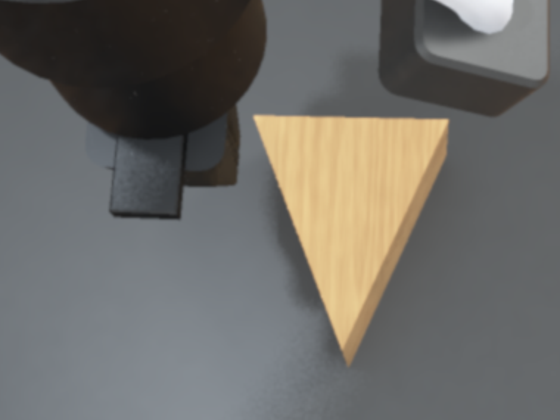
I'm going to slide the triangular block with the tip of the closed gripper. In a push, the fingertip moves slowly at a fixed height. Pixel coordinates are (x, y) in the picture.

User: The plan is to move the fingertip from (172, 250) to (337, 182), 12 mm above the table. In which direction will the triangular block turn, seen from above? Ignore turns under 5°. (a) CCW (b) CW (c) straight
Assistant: b
